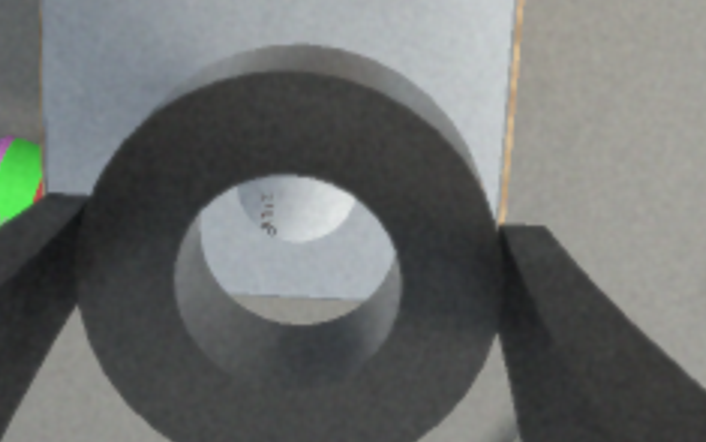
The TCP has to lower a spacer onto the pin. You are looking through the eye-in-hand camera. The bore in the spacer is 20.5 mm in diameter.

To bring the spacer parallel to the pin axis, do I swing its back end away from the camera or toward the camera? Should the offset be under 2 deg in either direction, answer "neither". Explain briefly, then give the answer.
If it were straight, the spacer would be seen about 20° from end-on
It's seen about 17° from end-on
Its back end leans 20 - 17 = 3° toward the camera, so its leading end points away from the camera
Final answer: away
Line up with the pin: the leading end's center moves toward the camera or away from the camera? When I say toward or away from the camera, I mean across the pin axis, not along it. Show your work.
Leading end at [298, 231], pin at [296, 185]
Gap along the axis ≈ 22.5 mm
Pushed straight on, it lands at [308, 170]
Its miss has a component of 16.1 px toward the camera
Scale that way ≈ 7.89 px/mm
Offset = 16.1 / 7.89 = 2.0 mm
Final answer: away
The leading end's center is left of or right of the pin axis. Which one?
right
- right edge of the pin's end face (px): [355, 195]
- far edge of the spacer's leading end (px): [269, 401]
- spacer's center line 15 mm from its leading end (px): [288, 279]
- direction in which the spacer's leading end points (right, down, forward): [-0.01, -0.28, 0.96]
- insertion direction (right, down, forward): [-0.02, -0.32, 0.95]
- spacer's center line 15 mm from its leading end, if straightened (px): [289, 285]
